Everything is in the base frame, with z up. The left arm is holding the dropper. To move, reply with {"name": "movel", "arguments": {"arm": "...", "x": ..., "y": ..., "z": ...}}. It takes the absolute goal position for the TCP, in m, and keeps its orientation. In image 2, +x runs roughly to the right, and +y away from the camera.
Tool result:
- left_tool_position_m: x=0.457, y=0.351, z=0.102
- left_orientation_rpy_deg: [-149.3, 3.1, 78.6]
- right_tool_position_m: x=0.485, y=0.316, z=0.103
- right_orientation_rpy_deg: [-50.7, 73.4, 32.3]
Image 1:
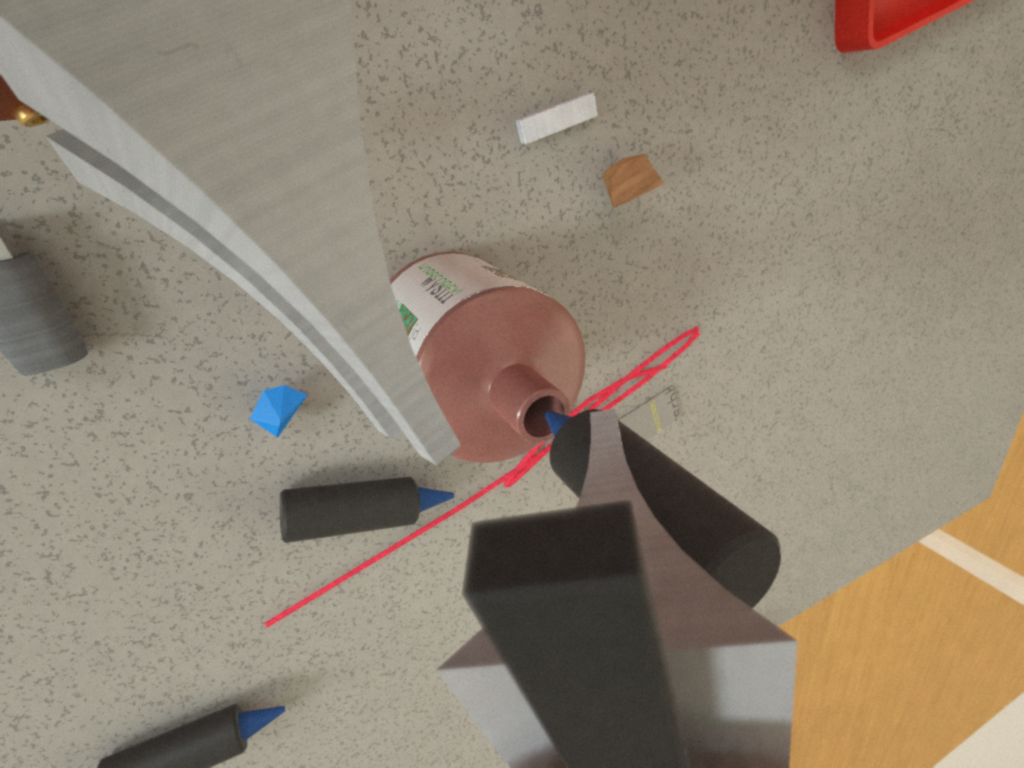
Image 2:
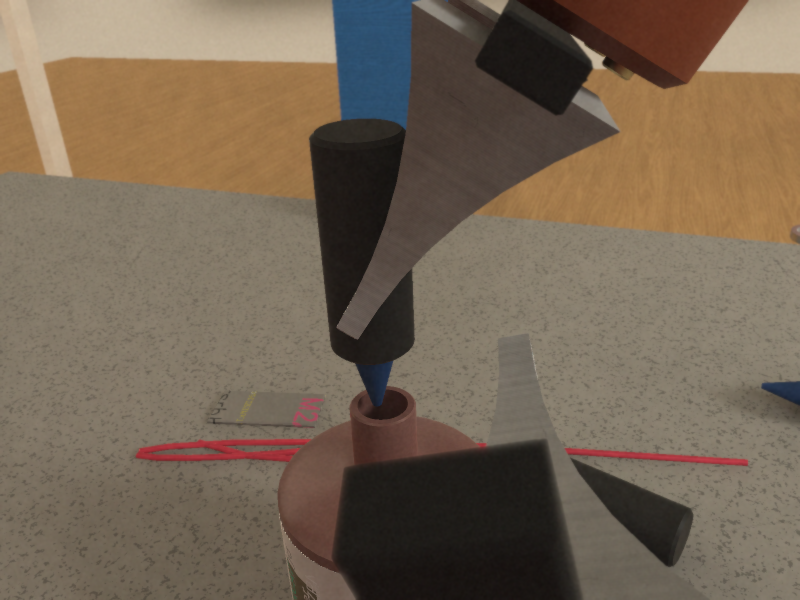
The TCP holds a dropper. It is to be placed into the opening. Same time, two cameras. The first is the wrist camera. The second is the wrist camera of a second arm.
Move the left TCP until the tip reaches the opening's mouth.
{"name": "movel", "arguments": {"arm": "left", "x": 0.458, "y": 0.351, "z": 0.102}}
